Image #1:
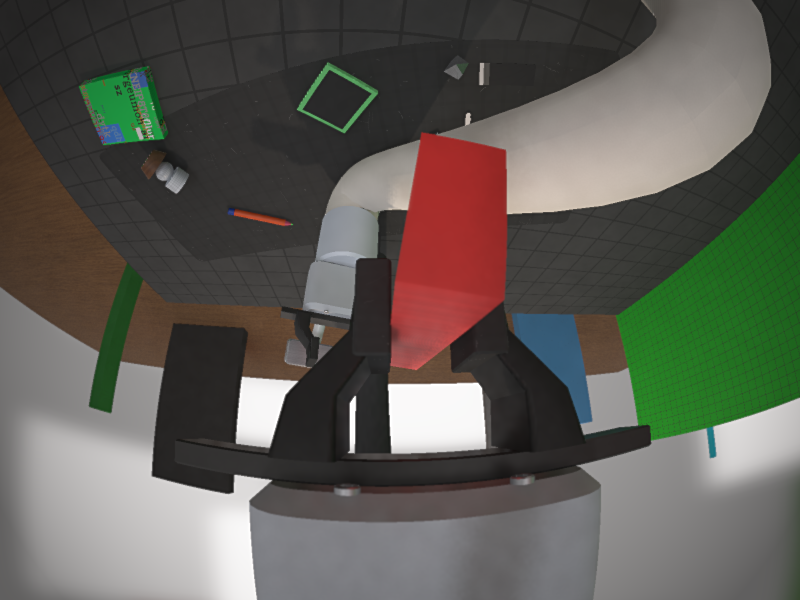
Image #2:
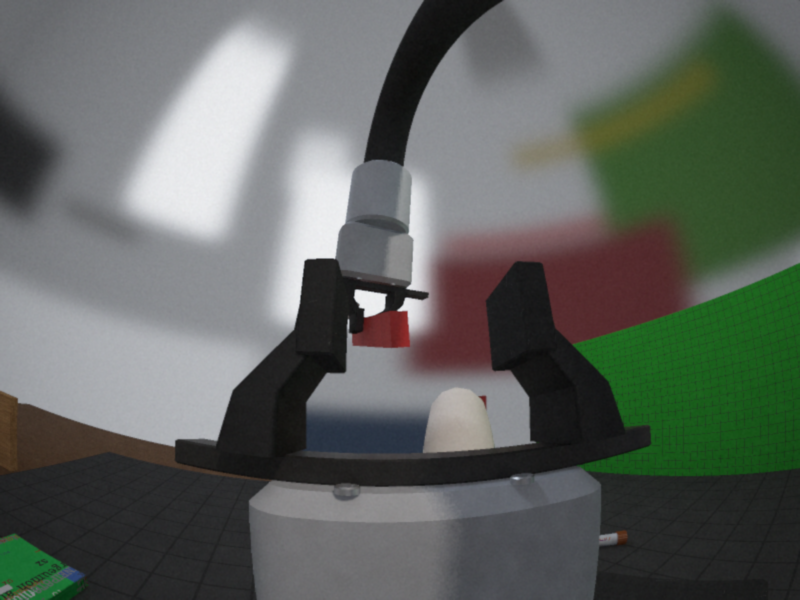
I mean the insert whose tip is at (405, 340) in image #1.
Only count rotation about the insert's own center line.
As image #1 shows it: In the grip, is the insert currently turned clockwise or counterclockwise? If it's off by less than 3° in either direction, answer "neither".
clockwise
